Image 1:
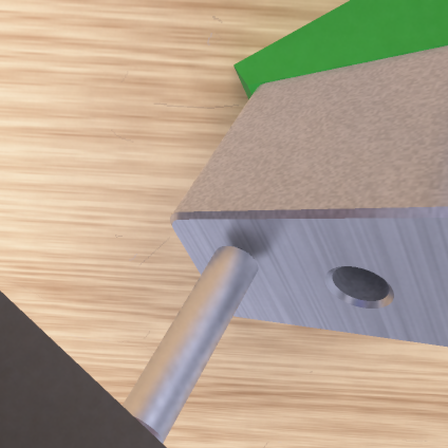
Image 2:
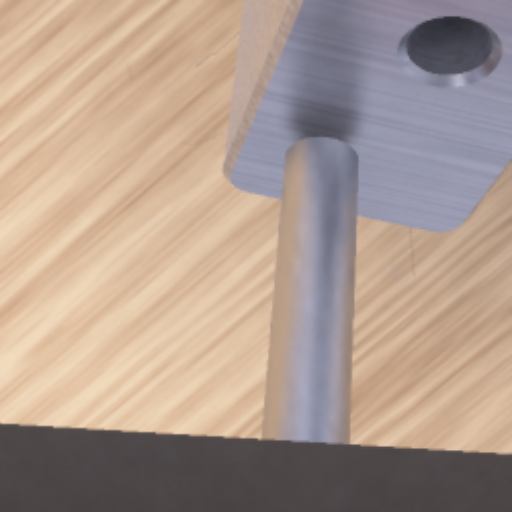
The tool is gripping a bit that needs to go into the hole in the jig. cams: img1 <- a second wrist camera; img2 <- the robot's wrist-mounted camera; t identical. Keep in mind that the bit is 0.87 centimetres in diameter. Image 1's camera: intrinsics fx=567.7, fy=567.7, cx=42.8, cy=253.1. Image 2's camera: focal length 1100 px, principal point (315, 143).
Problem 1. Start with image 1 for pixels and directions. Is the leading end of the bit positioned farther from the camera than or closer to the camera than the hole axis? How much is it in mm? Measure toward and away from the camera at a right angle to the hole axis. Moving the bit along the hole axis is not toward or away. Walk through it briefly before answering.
Image 1: leading end at (237, 258), hole at (358, 287)
Image 2: leading end at (322, 153), hole at (449, 53)
Let g be the gap along the axis, d the offset away from image 1's camera, and s the offset to the right in image 1
s ≈ -20.6 mm
In image 1 it looks 2.5 mm out along the axis: 0.8 g + 0.59 d + 0.07 s = 2.5
In image 2 it looks -15.2 mm across the axis (right is positive): 0.54 d + 0.84 s = -15.2
Solving: g = 2.1 mm, d = 3.9 mm
Answer: 3.9 mm farther
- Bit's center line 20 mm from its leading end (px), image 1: (191, 338)
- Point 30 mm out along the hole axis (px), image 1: (294, 432)
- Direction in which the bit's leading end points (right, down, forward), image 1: [0.56, -0.72, 0.41]
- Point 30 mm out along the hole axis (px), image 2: (457, 301)
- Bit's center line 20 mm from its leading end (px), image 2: (313, 303)
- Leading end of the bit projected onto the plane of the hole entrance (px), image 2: (322, 141)
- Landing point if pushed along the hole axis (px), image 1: (241, 251)

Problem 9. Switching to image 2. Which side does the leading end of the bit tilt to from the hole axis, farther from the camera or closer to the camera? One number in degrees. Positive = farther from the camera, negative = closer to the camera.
0
